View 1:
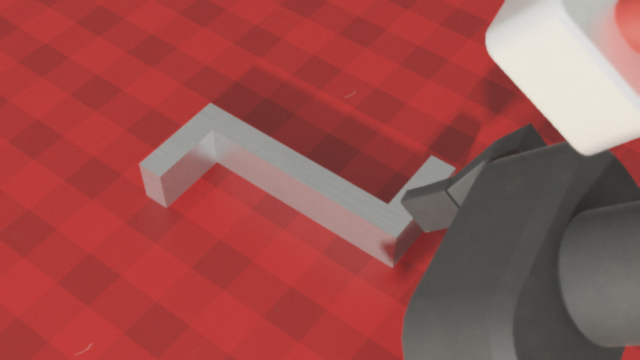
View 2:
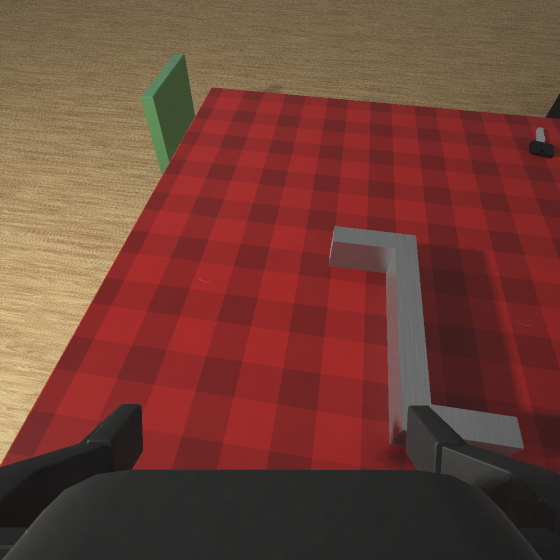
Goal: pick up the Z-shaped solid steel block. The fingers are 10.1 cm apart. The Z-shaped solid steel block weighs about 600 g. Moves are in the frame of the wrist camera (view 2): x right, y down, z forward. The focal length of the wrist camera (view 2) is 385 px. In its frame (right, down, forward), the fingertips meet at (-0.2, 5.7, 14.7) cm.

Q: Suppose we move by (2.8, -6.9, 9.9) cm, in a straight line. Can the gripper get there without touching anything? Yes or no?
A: No
